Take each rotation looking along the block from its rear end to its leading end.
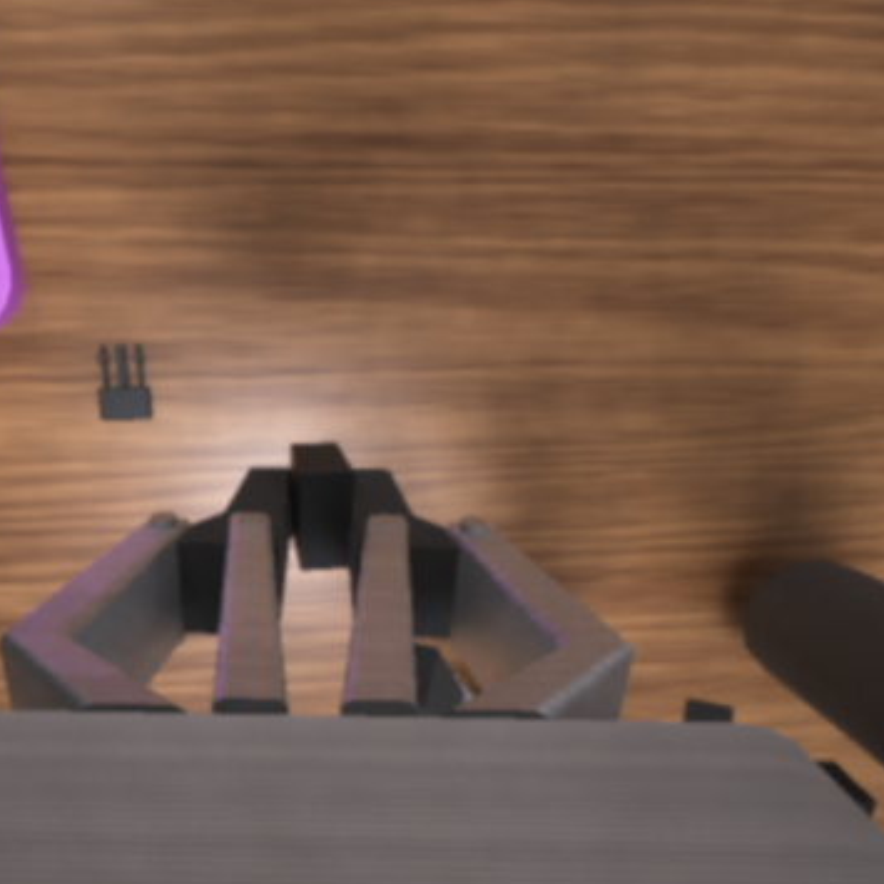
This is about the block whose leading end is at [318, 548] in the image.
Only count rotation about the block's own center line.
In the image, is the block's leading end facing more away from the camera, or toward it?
Away

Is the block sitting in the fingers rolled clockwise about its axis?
No
